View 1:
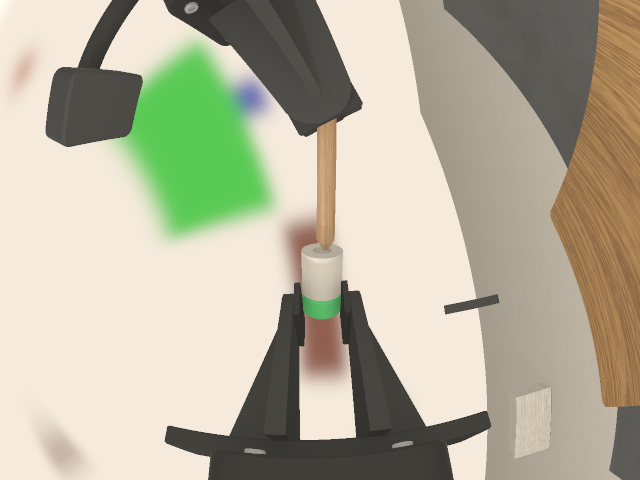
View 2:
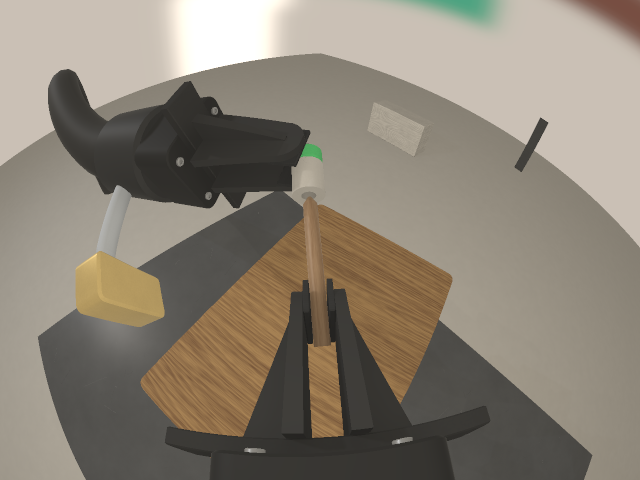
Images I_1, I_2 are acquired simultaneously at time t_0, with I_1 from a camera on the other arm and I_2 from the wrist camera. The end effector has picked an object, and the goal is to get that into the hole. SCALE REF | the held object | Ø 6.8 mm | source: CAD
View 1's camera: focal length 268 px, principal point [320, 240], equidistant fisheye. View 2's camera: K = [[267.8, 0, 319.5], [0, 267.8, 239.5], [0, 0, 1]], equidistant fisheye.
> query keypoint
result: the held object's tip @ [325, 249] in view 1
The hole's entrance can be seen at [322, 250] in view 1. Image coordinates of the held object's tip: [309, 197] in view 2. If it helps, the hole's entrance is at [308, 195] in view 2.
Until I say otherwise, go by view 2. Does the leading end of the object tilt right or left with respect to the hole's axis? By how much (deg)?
Left, 1 degree
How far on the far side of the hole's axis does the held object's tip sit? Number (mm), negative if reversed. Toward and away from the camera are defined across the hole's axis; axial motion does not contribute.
+1.2
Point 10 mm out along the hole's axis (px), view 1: [322, 224]
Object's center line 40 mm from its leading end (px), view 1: [326, 141]
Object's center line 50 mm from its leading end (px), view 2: [318, 303]
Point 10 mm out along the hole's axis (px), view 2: [309, 214]
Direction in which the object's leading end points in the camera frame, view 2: [-0.09, -0.92, 0.39]
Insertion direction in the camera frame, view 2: [-0.06, -0.92, 0.39]
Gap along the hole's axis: 0.2 mm
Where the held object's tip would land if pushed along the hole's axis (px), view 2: [309, 197]
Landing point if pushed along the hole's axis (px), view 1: [325, 250]
